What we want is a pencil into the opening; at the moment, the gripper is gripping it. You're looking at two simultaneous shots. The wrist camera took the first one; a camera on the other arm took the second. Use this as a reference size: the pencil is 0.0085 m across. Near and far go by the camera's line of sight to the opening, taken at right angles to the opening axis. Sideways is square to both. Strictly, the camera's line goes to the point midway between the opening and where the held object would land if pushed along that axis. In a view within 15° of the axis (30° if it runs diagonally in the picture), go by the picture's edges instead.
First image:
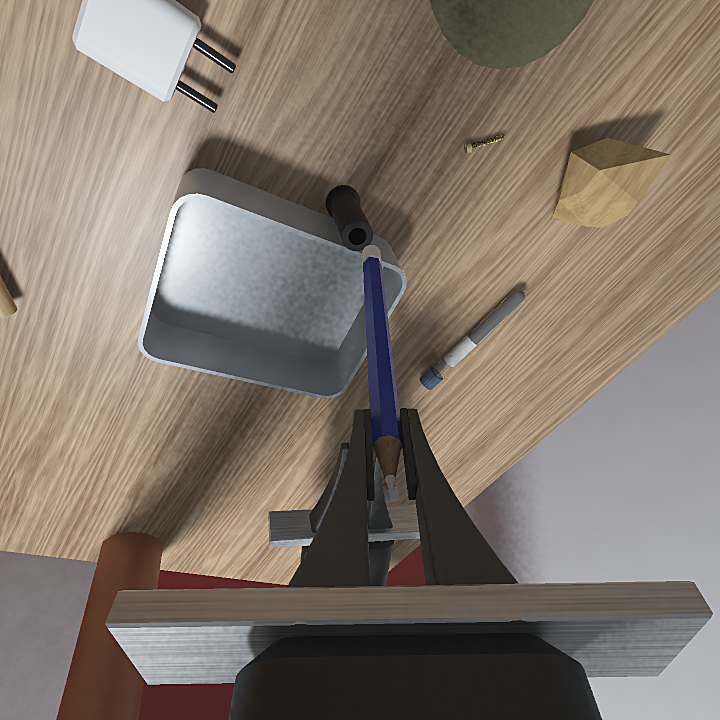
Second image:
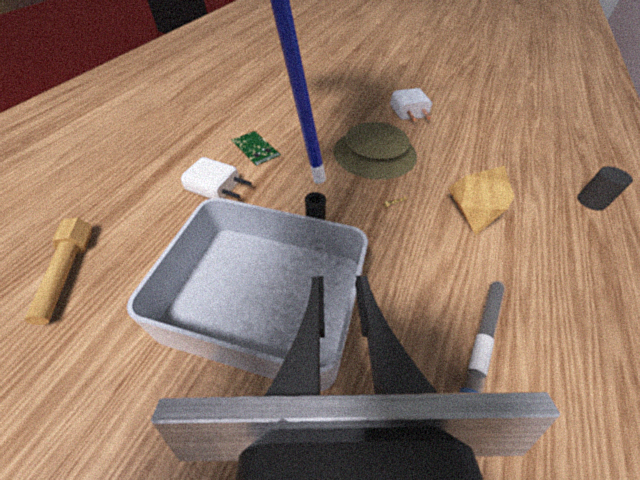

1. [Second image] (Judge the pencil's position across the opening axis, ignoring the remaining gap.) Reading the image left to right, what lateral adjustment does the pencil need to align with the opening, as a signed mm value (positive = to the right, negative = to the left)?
-3.3 mm
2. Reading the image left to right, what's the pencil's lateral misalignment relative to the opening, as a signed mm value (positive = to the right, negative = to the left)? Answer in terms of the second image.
+3.3 mm
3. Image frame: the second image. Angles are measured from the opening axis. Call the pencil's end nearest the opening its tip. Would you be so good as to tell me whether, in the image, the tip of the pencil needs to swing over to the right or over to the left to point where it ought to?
It needs to swing 10° over to the left.
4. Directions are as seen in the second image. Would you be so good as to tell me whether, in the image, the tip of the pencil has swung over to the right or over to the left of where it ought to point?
It has swung 10° over to the right.
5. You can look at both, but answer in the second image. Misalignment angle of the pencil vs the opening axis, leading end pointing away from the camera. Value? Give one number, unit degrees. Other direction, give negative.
-1
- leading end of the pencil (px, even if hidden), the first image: [371, 252]
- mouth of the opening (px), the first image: [357, 236]
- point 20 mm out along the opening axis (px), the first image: [365, 254]
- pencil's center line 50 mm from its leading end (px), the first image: [375, 305]
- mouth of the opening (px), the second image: [315, 199]
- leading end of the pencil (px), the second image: [320, 180]
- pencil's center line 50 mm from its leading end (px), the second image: [304, 111]
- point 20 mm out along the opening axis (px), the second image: [315, 177]
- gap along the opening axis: 17.5 mm
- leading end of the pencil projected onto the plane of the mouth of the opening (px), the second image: [319, 199]
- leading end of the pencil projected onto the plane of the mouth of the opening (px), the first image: [364, 236]
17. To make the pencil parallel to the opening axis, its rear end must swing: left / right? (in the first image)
right
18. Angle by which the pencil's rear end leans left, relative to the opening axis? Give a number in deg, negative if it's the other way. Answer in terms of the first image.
8
